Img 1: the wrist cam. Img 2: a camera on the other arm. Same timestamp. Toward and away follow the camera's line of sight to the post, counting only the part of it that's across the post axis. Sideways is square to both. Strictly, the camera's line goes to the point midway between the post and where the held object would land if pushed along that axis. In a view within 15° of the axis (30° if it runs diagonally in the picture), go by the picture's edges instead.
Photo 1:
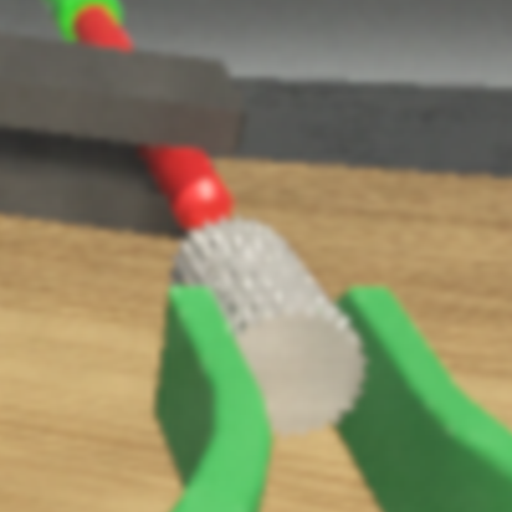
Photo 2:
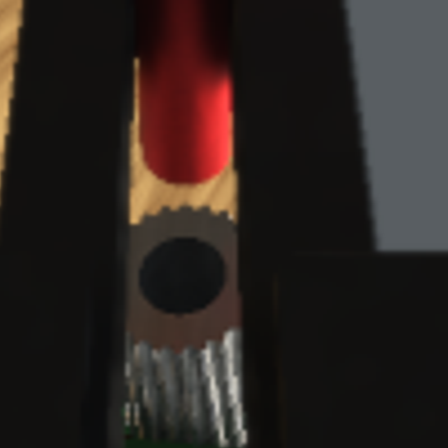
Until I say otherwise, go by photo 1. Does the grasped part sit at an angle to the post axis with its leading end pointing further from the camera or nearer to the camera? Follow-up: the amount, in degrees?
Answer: further, 6°

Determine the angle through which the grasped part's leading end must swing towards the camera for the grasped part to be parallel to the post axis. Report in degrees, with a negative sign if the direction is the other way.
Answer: +6
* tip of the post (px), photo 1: (208, 213)
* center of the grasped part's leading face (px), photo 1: (230, 274)
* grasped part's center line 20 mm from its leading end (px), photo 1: (286, 362)
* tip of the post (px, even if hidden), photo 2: (185, 157)
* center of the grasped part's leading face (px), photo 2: (182, 275)
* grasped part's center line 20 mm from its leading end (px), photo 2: (207, 409)
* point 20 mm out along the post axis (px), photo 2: (188, 299)
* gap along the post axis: 14 mm
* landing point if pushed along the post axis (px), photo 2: (180, 174)
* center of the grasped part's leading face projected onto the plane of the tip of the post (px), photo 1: (195, 215)

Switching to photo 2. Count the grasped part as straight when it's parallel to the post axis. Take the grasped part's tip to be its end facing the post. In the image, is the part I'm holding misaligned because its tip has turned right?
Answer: No
